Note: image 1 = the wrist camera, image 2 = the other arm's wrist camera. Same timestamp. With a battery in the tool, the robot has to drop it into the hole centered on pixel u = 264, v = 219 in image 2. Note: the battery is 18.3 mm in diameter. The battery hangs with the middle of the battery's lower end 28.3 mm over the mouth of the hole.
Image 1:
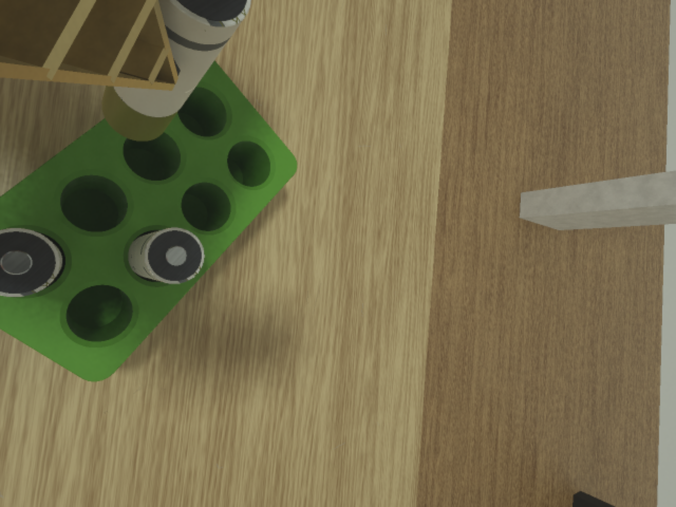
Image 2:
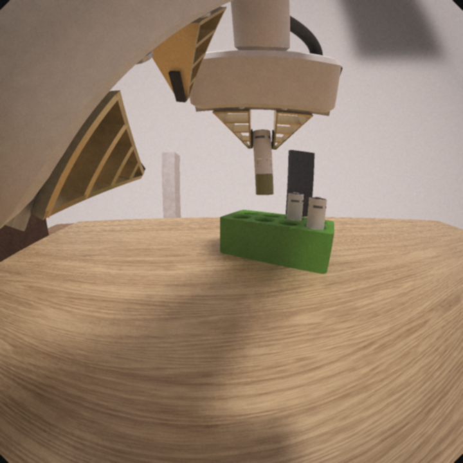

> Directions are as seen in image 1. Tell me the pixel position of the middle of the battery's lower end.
(136, 112)
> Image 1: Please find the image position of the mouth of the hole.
(153, 153)
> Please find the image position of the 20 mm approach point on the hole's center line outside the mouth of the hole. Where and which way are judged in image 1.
(164, 140)
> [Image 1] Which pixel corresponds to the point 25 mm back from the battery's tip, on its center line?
(153, 76)
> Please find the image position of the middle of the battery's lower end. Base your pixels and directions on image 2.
(264, 194)
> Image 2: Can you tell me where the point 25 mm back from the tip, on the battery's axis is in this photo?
(263, 169)
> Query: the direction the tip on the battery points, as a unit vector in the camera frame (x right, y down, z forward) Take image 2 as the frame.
[0.06, 0.96, 0.26]
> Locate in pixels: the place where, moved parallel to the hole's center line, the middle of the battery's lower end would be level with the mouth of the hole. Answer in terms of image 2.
(263, 221)
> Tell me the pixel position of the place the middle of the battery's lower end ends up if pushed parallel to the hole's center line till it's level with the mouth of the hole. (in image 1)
(125, 136)
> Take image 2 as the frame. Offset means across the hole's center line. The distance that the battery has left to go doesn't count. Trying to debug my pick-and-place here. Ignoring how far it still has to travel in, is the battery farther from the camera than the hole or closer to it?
Closer
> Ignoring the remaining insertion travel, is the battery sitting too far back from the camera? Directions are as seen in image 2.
No.
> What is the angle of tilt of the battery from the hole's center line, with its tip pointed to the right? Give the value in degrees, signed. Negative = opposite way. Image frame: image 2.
5
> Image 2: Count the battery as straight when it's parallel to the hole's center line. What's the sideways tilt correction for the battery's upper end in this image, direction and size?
Right, 5°
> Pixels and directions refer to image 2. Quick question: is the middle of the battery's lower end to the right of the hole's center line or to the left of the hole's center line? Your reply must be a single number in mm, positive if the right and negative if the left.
-0.6
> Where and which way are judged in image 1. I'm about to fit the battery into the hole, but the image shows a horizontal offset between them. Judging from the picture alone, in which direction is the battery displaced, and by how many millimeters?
Left, 9.7 mm.
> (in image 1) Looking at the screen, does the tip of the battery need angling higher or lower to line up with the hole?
Higher
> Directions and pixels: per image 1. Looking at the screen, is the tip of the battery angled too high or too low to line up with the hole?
Too low
